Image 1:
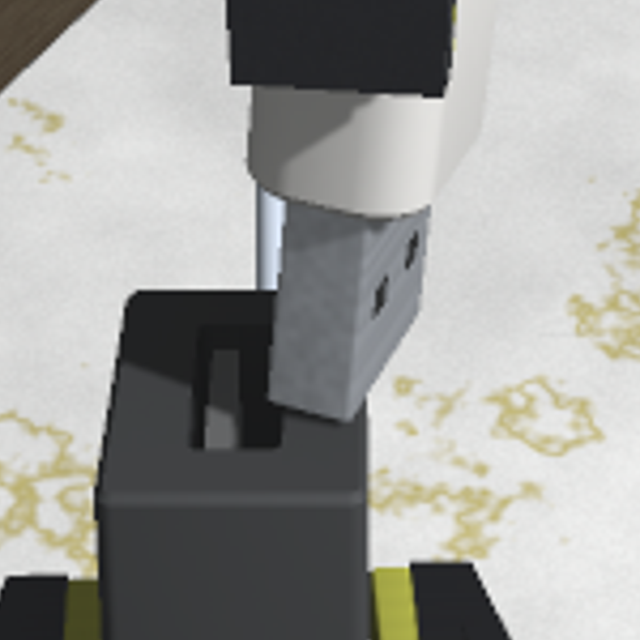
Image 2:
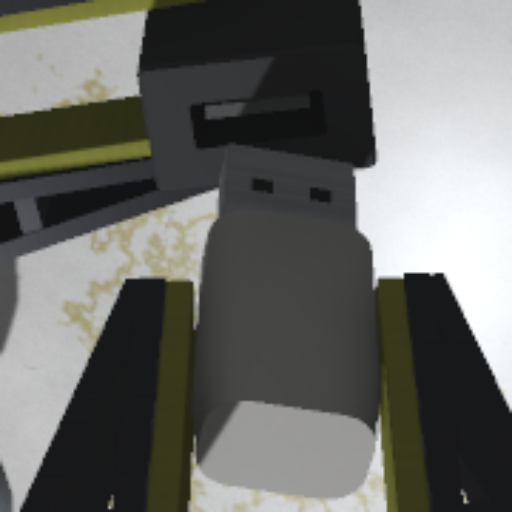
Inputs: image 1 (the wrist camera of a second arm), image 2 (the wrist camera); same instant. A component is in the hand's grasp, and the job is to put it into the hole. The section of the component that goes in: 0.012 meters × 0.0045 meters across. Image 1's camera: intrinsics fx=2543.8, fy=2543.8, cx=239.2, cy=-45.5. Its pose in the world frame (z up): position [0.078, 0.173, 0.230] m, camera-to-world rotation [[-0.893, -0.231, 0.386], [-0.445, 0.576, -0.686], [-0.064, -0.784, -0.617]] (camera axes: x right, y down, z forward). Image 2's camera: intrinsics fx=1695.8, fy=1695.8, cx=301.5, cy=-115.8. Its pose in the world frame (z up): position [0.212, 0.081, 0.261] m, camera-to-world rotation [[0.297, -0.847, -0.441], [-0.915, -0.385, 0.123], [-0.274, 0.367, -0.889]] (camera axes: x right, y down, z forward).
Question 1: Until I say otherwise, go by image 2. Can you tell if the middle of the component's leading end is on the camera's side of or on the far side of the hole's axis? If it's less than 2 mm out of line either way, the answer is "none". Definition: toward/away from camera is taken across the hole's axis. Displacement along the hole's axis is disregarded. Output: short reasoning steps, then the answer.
Image 2: leading end at (286, 171), hole at (258, 119)
Image 1: leading end at (345, 357), hole at (238, 384)
Let g be the gap along the axis, d the offset away from image 2's camera, and s the offset to the right in image 2
s ≈ 2.6 mm
In image 2 it looks 4.7 mm out along the axis: 0.5 g + 0.87 d - 0.01 s = 4.7
In image 1 it looks 1.2 mm out along the axis: 0.86 g - 0.1 d + 0.51 s = 1.2
Solving: g = 0.5 mm, d = 5.2 mm
=> far side
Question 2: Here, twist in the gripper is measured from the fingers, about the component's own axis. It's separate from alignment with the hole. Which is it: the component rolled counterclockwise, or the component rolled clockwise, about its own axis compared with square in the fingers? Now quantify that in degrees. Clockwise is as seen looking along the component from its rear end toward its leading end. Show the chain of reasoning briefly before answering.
Across its leading end, its midline runs from (223, 160) to (349, 181)
Square in the fingers, that would run from (222, 171) to (351, 170)
So it's rolled about 12° clockwise
=> 12° clockwise
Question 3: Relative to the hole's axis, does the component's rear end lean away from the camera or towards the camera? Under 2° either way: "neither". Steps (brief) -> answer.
If it were straight, the component would be seen about 32° from end-on
It's seen about 37° from end-on
Its rear end leans 37 - 32 = 5° away from the camera, so its leading end points towards the camera
=> away
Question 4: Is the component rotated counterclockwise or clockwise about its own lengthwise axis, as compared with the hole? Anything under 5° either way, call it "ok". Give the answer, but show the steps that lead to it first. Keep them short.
Across its leading end, its midline runs from (223, 160) to (349, 181)
Matched to the hole, that would run from (222, 177) to (350, 164)
So it's rolled about 19° clockwise
=> clockwise
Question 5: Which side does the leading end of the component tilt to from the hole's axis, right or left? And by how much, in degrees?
0°
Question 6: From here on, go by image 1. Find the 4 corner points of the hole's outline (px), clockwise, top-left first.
(198, 324), (287, 324), (281, 449), (185, 449)
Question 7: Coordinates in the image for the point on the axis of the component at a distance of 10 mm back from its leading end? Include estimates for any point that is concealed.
(362, 189)
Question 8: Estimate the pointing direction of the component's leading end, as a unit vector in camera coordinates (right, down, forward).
[-0.07, 0.92, 0.39]
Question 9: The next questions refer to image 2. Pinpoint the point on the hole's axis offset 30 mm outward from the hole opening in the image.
(254, 319)
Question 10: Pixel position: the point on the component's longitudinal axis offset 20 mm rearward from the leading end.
(286, 319)
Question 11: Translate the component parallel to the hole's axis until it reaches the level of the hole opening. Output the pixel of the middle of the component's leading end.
(286, 168)
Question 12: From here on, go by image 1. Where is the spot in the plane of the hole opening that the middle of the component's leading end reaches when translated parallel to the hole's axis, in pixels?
(345, 364)
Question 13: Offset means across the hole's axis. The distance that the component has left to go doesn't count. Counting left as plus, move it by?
5.6 mm
